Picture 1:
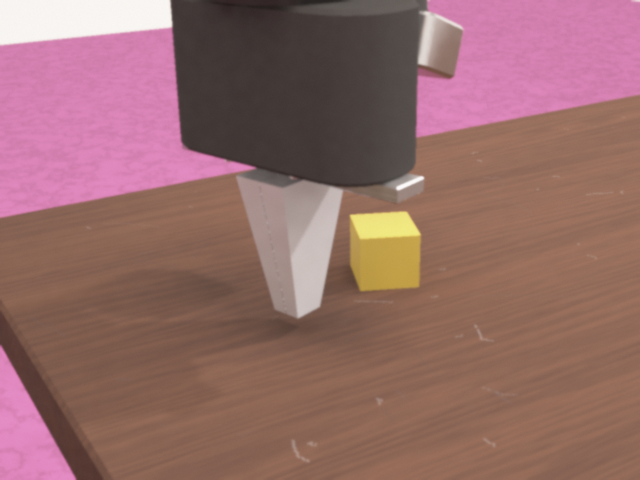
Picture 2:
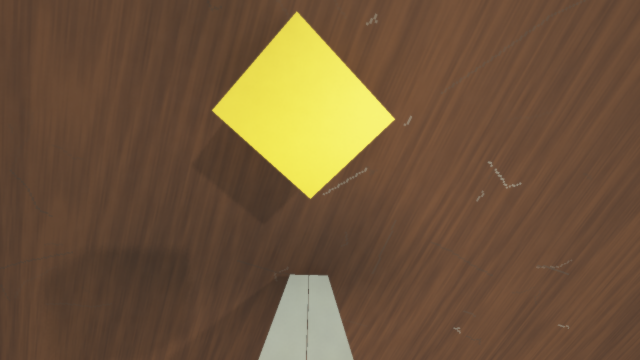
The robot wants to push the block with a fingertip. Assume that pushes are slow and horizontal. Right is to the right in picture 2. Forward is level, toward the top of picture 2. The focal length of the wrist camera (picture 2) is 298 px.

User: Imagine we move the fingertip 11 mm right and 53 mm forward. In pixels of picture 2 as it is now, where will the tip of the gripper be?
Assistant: (343, 141)

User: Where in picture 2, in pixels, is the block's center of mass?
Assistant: (305, 108)

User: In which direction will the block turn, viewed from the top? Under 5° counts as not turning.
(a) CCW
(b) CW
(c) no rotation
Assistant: a

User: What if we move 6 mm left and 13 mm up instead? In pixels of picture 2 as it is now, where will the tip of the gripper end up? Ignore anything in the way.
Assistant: (288, 319)
